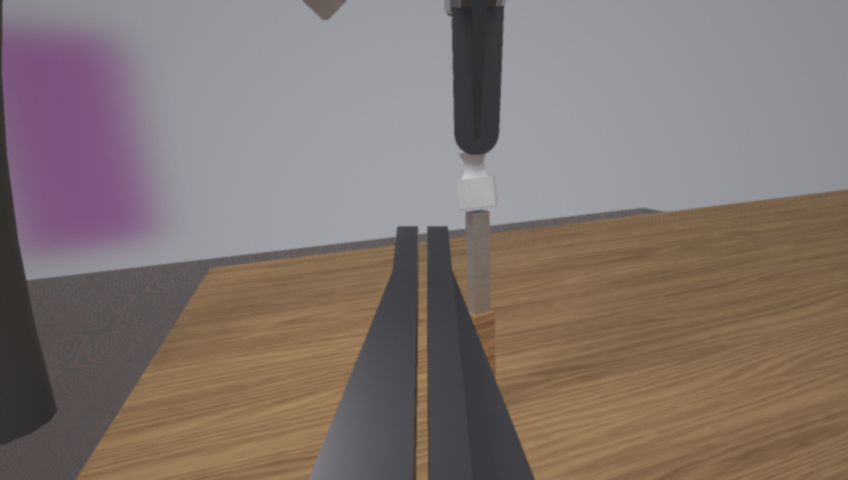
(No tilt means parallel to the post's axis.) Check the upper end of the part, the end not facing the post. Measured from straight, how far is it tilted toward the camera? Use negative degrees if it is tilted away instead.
-6.5°
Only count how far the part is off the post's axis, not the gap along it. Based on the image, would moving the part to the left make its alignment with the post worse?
No
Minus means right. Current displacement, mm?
-1.0 mm
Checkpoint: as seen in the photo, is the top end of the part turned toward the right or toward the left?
left
